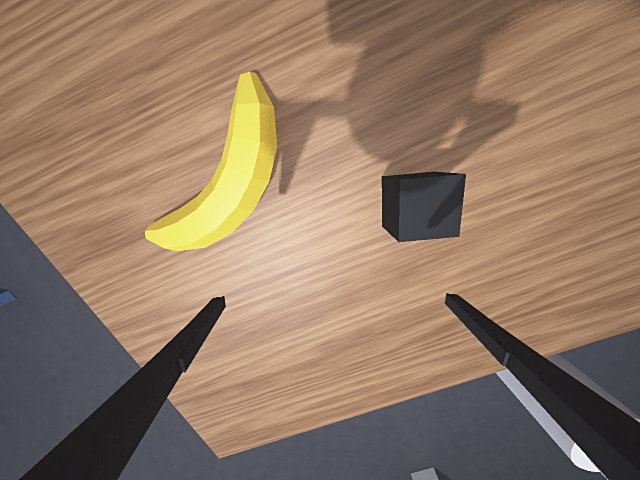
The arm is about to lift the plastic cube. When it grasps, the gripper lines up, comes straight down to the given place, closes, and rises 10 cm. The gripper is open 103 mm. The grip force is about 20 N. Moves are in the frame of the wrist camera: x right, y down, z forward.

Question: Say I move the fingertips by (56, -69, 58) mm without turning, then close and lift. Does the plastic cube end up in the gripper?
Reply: Yes.

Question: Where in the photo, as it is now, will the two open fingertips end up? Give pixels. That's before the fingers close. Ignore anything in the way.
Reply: (336, 182) and (479, 182)

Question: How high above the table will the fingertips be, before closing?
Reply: 19 mm

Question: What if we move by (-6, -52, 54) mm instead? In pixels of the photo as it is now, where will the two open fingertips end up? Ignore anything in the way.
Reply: (248, 205) and (394, 204)

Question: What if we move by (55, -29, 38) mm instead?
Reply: (337, 238) and (498, 237)

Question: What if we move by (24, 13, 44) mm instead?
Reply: (289, 302) and (445, 300)

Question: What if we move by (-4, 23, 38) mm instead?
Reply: (244, 321) and (407, 319)

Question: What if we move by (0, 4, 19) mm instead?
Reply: (239, 298) and (426, 296)

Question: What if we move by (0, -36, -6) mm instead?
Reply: (219, 223) and (452, 222)

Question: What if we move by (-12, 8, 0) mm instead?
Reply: (200, 318) and (420, 314)
